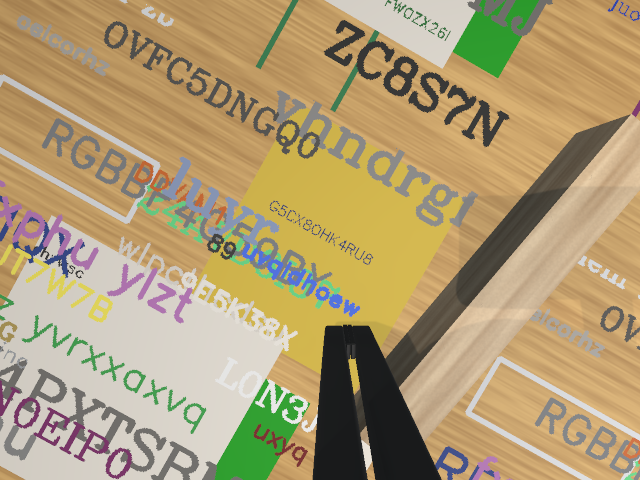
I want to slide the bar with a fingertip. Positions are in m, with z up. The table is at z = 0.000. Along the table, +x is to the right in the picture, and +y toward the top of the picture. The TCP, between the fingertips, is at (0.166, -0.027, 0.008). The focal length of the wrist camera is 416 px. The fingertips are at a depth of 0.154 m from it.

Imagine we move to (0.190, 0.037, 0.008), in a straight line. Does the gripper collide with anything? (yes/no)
no

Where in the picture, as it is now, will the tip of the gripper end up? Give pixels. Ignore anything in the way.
(412, 158)
